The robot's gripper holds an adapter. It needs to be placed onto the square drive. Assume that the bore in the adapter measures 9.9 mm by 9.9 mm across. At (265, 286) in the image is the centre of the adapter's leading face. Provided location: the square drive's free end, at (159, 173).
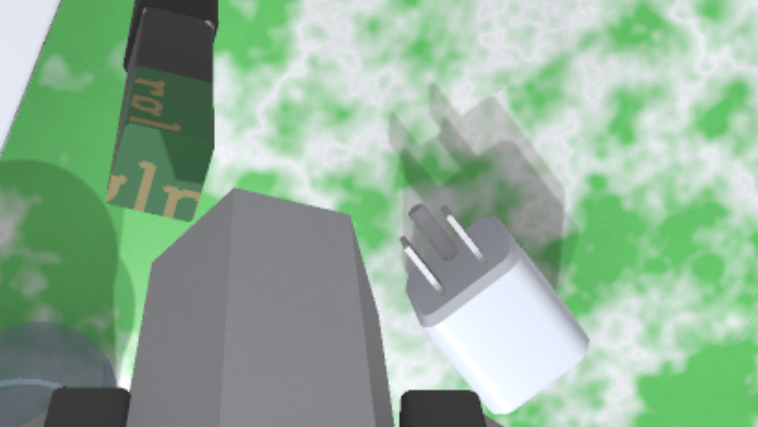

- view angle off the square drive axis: 26.9 degrees
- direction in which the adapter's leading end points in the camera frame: [0.00, -0.29, 0.96]
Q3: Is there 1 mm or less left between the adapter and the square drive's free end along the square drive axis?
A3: no
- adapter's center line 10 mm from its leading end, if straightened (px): (271, 349)
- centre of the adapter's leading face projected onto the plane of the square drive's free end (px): (260, 224)
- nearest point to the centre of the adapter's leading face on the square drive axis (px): (154, 231)
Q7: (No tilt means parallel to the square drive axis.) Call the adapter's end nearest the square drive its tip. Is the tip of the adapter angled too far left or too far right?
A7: Too far right
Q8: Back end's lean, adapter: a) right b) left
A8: b
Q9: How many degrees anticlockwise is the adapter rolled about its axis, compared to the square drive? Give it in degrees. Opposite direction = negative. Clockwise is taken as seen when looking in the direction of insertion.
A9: 1.0
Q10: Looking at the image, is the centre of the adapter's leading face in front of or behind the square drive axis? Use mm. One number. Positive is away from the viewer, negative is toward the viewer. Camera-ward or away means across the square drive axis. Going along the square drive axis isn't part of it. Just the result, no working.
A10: 6
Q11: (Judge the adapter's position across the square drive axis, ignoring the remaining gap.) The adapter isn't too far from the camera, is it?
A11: Yes, it is.
